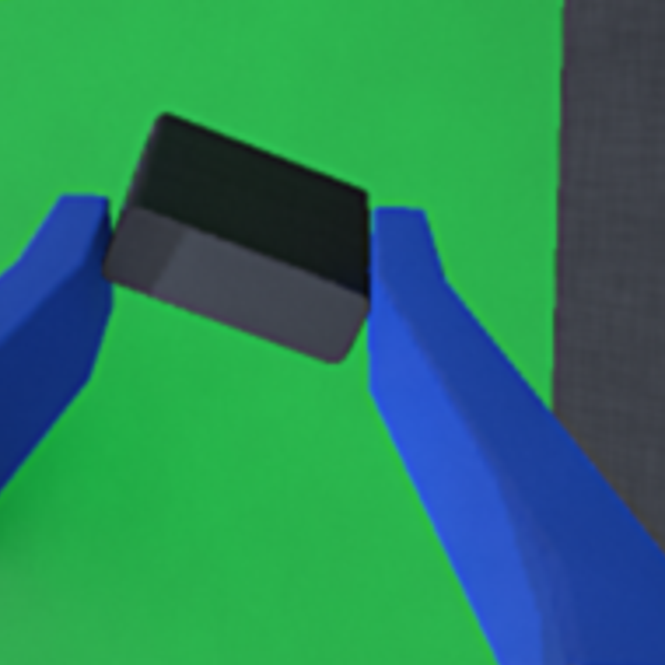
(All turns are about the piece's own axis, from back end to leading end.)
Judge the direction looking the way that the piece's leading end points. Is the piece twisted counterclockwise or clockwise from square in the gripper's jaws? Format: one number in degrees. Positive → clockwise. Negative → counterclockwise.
21
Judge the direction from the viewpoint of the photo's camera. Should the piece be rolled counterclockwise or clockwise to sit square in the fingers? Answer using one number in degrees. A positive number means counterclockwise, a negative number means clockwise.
21
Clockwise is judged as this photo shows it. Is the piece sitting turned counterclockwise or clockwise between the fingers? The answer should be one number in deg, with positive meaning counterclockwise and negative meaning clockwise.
-21
